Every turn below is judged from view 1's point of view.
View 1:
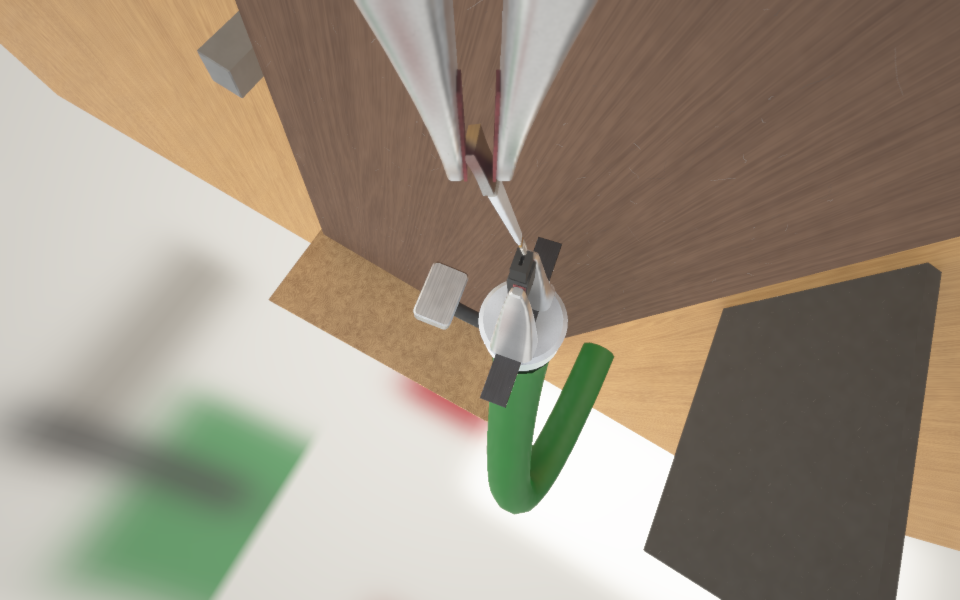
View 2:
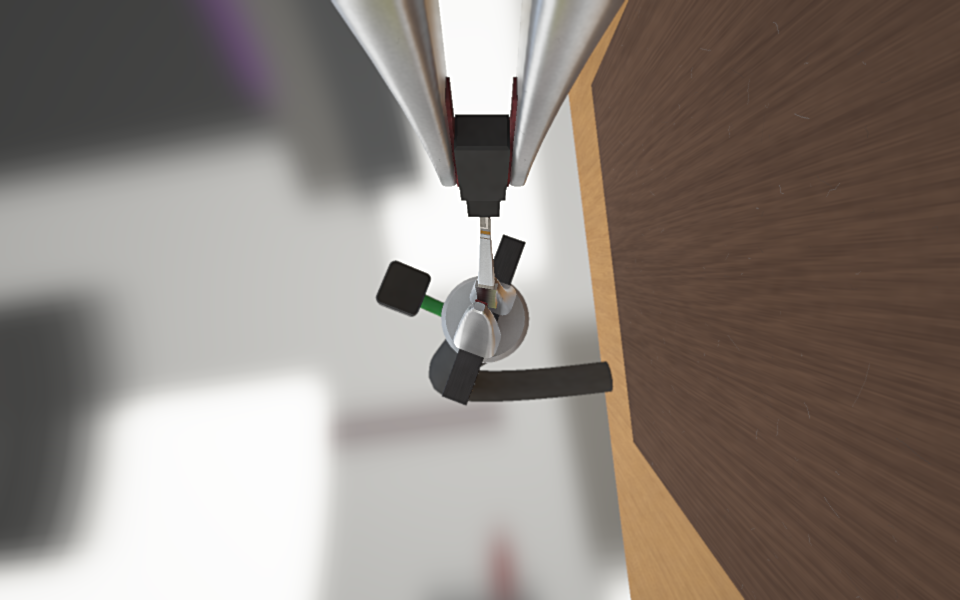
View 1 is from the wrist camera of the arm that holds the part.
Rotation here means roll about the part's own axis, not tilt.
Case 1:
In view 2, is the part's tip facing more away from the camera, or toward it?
toward
